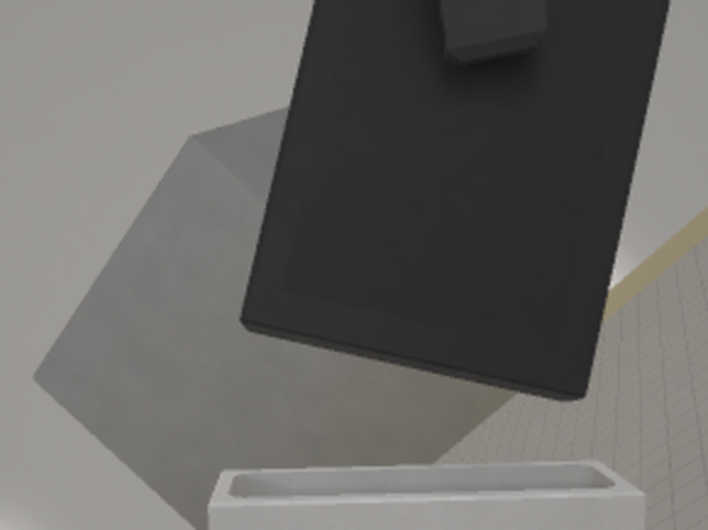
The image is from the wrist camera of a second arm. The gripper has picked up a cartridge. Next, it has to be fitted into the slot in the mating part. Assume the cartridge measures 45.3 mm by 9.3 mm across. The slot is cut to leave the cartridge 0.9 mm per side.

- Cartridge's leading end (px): (407, 363)
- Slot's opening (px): (417, 480)
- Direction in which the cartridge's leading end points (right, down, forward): [-0.22, 0.97, -0.05]
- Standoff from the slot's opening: 13.8 mm
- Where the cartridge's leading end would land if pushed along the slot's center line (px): (408, 464)
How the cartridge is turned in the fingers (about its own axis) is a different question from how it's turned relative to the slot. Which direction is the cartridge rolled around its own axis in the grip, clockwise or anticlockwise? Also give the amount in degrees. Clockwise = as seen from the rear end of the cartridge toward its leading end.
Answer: Anticlockwise, 2 degrees
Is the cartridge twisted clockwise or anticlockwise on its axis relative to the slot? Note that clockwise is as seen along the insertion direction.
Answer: Clockwise
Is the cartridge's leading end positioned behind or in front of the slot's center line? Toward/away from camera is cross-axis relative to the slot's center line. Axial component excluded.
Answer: Behind
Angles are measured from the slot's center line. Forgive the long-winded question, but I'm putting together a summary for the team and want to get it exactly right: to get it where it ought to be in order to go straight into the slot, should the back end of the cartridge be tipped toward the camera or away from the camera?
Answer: Toward
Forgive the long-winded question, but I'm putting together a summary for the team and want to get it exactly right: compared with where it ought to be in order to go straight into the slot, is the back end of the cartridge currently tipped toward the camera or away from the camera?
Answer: Away
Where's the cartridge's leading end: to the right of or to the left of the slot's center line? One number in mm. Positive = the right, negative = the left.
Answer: -1.2
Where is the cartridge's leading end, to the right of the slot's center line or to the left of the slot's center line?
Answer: Left
